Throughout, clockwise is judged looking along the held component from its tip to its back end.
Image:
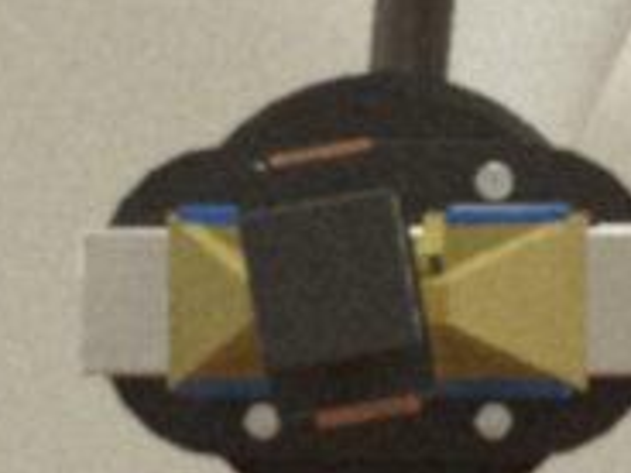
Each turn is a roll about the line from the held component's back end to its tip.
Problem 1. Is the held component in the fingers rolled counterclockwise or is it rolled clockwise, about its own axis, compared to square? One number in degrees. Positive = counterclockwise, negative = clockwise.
10
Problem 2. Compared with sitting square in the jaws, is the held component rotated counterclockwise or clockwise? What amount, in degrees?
10° counterclockwise
